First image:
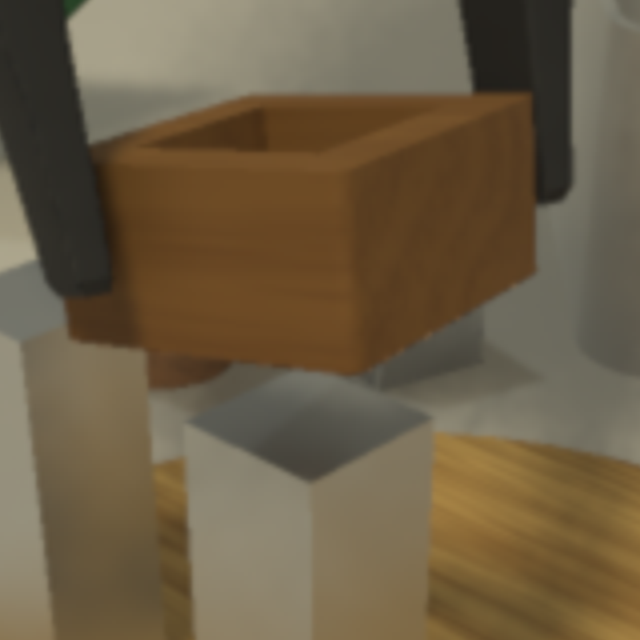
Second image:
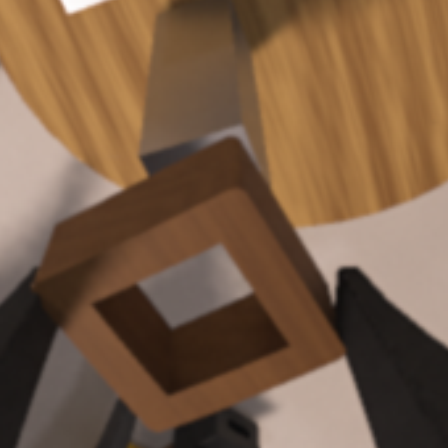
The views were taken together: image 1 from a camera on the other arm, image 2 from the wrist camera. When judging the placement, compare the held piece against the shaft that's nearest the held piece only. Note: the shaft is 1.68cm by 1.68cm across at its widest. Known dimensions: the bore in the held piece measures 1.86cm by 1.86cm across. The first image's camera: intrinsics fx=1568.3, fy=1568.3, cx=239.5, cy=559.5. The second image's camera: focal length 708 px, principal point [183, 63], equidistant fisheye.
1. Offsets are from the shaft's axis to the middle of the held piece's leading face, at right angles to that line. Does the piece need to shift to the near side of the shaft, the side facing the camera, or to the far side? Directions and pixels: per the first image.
far
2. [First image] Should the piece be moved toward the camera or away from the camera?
away from the camera
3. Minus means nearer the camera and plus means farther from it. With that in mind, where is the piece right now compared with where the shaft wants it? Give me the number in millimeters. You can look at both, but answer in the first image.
-4.6 mm
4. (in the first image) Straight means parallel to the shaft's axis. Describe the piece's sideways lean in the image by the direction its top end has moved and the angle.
Left, 5°
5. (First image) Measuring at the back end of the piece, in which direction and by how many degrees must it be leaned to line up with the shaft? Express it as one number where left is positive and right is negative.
-5°
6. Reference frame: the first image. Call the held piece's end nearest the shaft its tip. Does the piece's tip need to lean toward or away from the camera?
It needs to lean away from the camera.
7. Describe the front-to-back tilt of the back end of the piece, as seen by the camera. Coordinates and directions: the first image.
Leaning away from the camera
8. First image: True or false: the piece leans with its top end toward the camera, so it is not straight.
False
